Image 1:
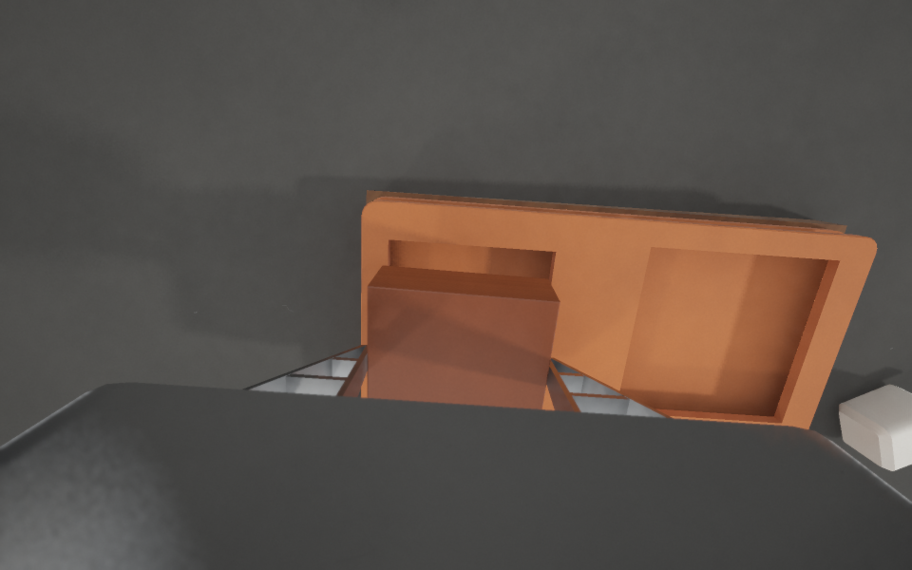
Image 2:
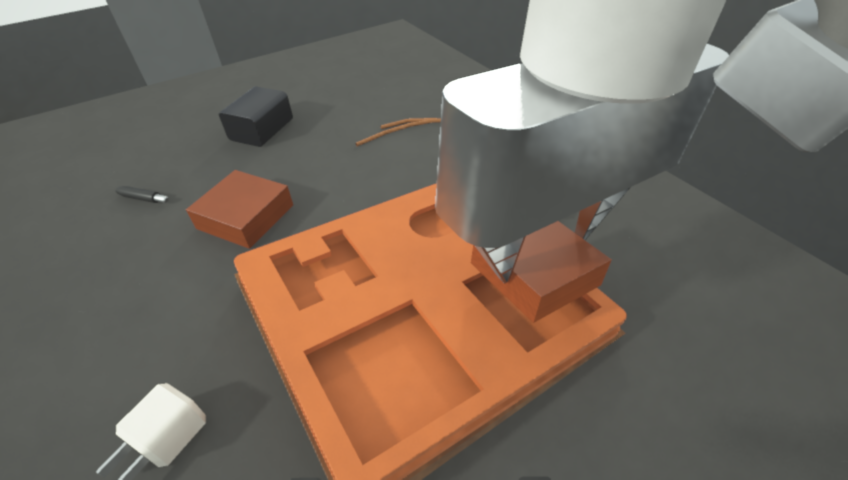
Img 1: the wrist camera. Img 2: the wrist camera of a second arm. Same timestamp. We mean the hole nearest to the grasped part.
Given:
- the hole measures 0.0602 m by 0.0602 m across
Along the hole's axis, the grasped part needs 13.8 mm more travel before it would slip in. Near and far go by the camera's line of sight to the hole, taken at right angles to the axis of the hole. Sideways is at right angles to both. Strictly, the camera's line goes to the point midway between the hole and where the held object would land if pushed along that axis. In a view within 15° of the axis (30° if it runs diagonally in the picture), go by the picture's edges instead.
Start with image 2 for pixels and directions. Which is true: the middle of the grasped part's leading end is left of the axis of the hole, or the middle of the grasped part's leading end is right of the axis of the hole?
left
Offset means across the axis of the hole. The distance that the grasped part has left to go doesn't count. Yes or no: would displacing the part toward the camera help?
Yes
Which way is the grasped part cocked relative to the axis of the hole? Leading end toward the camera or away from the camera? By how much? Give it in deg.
toward, 3°
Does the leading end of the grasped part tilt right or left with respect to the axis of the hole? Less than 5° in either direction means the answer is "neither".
neither
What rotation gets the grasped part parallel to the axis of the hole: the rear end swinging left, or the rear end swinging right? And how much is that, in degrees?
right, 1°
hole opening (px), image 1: (465, 323)
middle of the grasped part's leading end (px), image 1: (459, 345)
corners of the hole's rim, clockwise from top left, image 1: (388, 239), (556, 251), (534, 397), (384, 387)
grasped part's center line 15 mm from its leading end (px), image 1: (457, 368)
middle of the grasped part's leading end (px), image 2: (534, 274)
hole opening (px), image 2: (530, 294)
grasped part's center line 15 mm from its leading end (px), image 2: (539, 255)
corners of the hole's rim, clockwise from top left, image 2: (461, 281), (532, 247), (602, 306), (527, 352)
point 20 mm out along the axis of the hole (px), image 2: (536, 271)
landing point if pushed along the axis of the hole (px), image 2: (530, 289)
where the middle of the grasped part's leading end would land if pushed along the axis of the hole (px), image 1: (459, 329)
